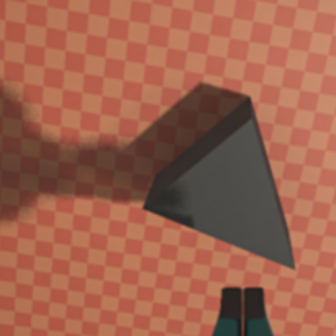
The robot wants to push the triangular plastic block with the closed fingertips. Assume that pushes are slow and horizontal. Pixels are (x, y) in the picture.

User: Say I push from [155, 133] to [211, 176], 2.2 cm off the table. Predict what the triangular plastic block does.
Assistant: It slides along with almost no turn.
